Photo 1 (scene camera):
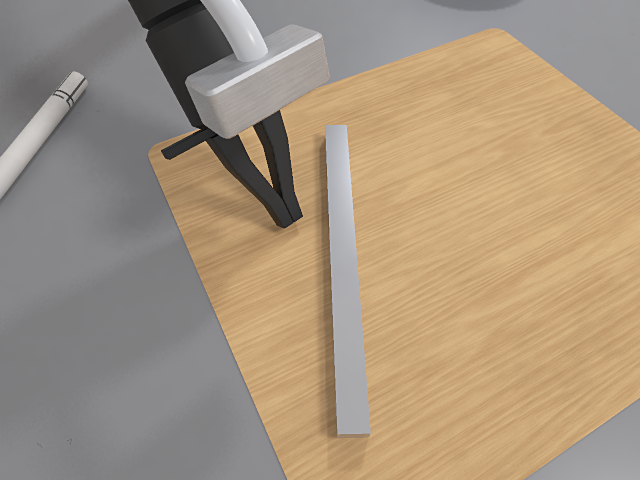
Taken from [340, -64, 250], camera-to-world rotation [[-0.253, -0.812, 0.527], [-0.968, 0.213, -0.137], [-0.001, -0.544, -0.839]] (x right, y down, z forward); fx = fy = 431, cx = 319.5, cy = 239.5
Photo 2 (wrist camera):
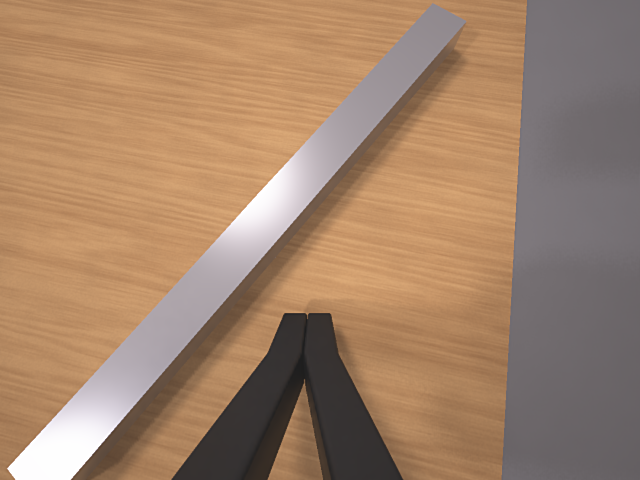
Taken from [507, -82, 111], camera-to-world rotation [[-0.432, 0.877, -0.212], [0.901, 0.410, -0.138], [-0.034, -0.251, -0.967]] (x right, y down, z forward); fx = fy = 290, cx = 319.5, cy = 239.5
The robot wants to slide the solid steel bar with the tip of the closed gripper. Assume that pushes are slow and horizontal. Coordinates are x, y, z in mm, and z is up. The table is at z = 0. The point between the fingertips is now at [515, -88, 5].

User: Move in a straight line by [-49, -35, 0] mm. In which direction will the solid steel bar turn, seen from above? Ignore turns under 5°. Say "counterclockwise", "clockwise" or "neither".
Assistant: neither

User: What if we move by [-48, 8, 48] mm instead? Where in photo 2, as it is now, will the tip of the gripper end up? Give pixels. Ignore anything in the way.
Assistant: [417, 152]

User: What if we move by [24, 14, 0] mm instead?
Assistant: [315, 417]

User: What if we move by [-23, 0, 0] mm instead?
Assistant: [335, 270]
